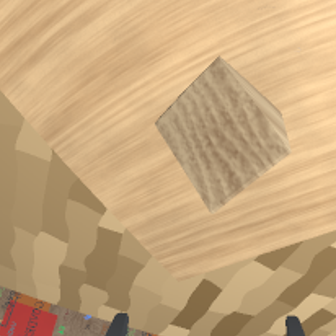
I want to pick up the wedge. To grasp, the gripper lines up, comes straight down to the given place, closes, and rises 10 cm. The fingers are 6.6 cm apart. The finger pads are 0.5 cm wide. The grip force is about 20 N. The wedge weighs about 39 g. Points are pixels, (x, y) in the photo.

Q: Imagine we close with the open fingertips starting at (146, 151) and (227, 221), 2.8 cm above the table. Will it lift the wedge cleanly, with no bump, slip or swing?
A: No
